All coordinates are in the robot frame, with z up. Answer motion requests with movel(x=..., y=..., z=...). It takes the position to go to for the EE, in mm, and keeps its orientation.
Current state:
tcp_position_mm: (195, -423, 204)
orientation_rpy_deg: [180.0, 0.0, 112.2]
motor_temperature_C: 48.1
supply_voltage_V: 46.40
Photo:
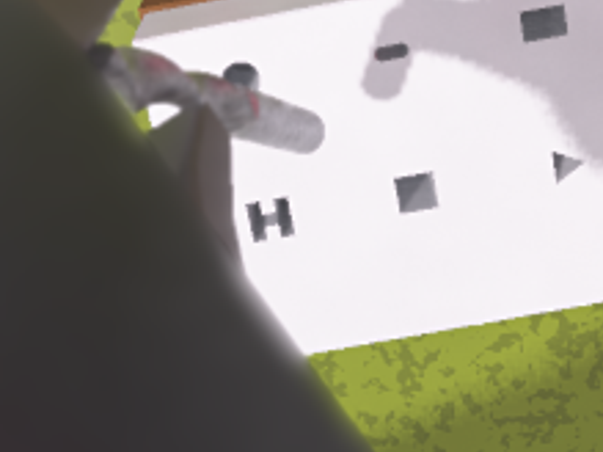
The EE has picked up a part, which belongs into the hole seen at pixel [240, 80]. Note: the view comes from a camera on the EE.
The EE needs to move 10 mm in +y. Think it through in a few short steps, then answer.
Now at (195, -423, 204)
Move by (0, 10, 0)
x: 195 + 0 = 195
y: -423 + 10 = -413
z: 204 + 0 = 204
So: movel(x=195, y=-413, z=204)
